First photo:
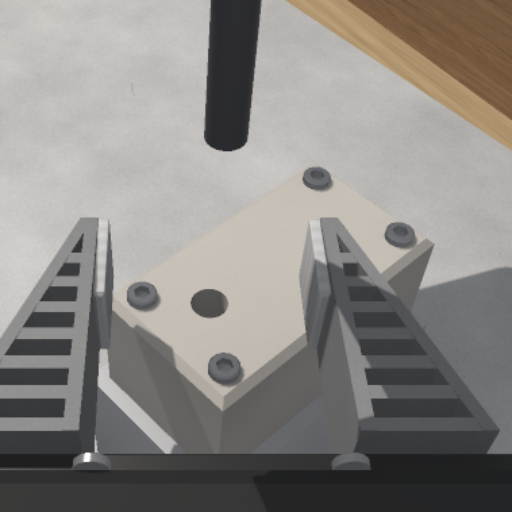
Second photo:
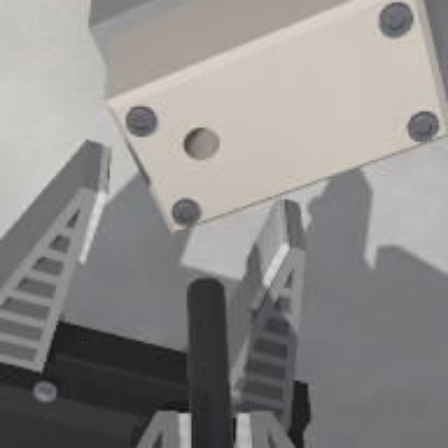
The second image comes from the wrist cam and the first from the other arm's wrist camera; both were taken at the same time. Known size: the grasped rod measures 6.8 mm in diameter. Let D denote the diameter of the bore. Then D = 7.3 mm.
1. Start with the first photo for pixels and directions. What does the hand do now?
Shift the grasped rod 0.9 mm left and 2.3 mm away from the camera. Then guide it straight in.
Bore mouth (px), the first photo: (209, 303)
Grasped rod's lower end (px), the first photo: (225, 136)
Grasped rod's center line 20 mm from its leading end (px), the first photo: (234, 22)
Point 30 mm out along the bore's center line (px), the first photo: (216, 190)
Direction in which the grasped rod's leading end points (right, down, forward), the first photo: [-0.01, 0.64, 0.77]
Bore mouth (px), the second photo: (201, 144)
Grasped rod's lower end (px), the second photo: (206, 292)
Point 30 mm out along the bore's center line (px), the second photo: (205, 234)
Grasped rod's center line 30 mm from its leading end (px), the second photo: (210, 416)
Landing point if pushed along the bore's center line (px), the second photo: (200, 155)
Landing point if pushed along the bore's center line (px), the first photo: (213, 312)
